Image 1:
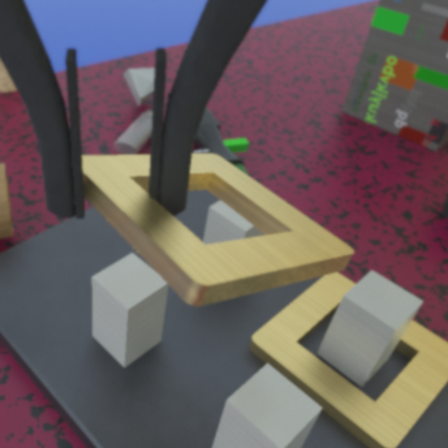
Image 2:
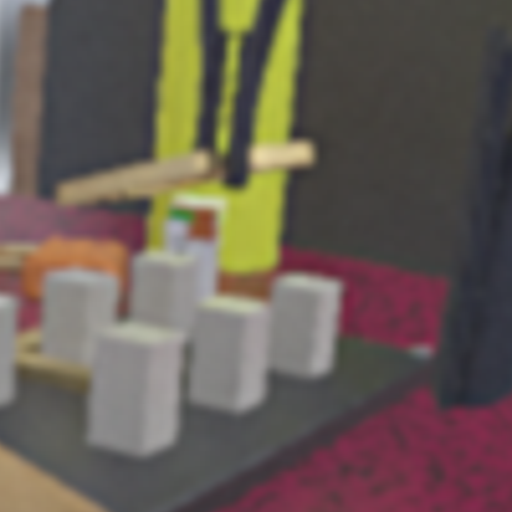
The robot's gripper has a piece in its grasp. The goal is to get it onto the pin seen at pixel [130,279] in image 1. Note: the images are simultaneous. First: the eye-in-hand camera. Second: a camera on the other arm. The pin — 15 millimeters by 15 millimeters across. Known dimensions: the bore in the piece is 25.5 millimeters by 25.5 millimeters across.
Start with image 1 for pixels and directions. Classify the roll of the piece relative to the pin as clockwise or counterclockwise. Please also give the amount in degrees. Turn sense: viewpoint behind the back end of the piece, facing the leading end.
9 degrees clockwise

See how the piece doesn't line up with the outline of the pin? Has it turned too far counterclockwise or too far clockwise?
clockwise
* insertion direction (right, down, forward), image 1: [-0.02, 0.76, 0.65]

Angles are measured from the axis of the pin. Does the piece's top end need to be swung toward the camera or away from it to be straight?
The top end needs to be swung toward the camera.

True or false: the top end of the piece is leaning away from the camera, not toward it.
True
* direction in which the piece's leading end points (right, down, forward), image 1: [-0.25, 0.84, 0.48]
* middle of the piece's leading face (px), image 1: [202, 222]
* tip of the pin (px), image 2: [139, 333]
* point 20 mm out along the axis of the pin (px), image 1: [133, 225]

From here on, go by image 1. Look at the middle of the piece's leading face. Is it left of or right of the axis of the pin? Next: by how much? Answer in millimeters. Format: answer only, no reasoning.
15.6 mm right
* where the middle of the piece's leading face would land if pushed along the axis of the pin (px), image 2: [176, 319]

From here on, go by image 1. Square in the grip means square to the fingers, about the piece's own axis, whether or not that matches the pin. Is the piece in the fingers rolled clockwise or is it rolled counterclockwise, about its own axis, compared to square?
counterclockwise

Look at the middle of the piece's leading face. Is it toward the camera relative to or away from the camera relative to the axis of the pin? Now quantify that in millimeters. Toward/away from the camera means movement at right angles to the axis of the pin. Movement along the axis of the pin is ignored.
11.9 mm toward

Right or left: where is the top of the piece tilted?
right

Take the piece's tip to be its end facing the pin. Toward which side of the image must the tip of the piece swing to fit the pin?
Right
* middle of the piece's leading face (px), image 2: [187, 183]
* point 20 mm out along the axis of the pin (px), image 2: [146, 247]
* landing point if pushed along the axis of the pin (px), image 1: [185, 321]
